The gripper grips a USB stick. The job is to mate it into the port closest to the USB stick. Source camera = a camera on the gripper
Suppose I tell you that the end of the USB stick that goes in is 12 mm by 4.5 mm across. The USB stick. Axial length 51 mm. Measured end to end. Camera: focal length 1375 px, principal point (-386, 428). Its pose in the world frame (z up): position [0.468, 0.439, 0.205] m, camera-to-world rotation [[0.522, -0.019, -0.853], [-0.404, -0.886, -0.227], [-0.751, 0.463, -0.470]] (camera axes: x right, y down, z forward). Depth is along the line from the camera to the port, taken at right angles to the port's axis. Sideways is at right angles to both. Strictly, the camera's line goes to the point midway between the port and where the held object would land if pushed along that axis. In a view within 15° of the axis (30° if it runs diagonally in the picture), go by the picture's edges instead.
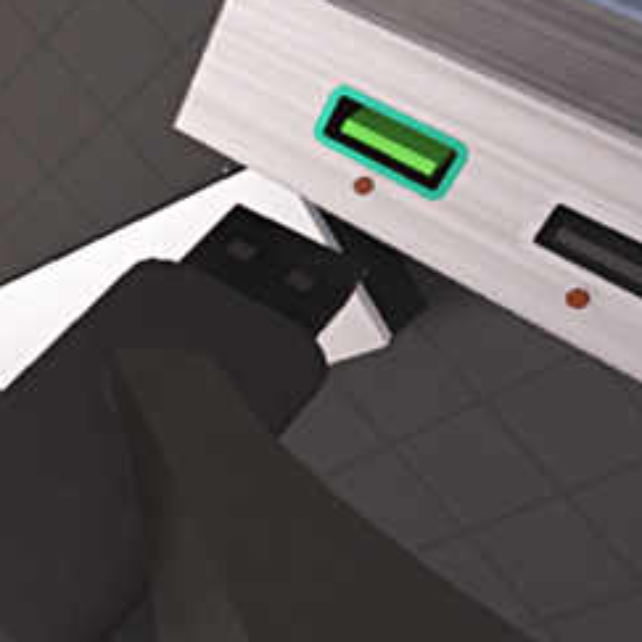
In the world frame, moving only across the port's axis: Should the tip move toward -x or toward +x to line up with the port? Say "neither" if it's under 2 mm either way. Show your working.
Move toward the bottom of the picture ≈ -2.6 mm, along [0.45, -0.89, 0.00]
Move further from the camera ≈ 5.4 mm, along [-0.89, -0.45, 0.00]
x: -2.6 × 0.45 + 5.4 × -0.89 = -6.0 mm
Answer: -x
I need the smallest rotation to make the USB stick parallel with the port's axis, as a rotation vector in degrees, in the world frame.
[-7, -1, 0]
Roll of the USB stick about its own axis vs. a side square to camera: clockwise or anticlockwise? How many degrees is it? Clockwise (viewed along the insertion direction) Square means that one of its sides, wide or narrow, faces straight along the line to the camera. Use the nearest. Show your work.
Across its tip, its midline runs from (228, 218) to (359, 283)
Square to the camera, that would run from (235, 207) to (351, 294)
So it's rolled about 13° anticlockwise
Answer: 13° anticlockwise
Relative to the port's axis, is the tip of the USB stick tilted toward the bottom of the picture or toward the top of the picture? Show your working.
Tip at (292, 250)
30 mm back along its center line: (108, 448)
If it were straight, that would be at (88, 409)
The difference has a component of 43.8 px toward the bottom of the picture
At about 13.4 px/mm, that's 43.8 / 13.4 = 3.3 mm
Its tail end leans asin(3.3 / 30) = 6° that way, so its tip points toward the top of the picture
Answer: up
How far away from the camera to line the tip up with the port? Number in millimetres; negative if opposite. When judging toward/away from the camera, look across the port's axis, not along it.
5.4
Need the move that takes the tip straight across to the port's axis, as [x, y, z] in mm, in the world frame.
[-5.9, -0.1, 0.0]
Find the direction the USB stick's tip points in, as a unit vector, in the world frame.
[-0.01, 0.12, -0.99]
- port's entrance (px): (388, 142)
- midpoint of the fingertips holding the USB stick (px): (126, 418)
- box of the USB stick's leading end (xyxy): [220, 199, 370, 302]
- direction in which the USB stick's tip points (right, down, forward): [0.69, -0.56, 0.45]
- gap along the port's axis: 29.1 mm
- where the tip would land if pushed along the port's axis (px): (449, 128)
